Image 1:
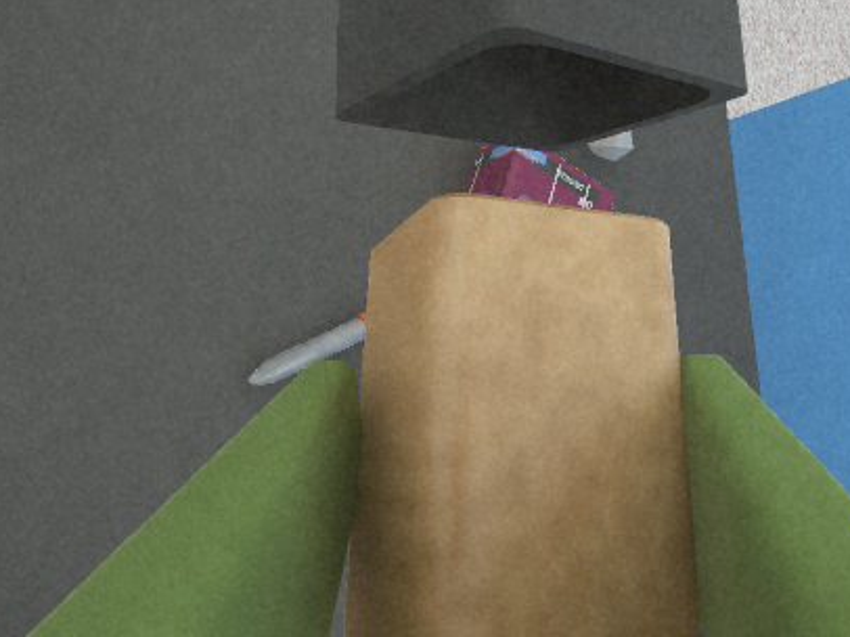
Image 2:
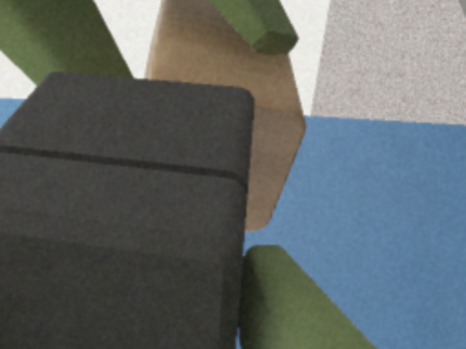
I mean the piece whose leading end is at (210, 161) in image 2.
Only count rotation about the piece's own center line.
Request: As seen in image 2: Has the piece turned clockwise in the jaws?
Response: No
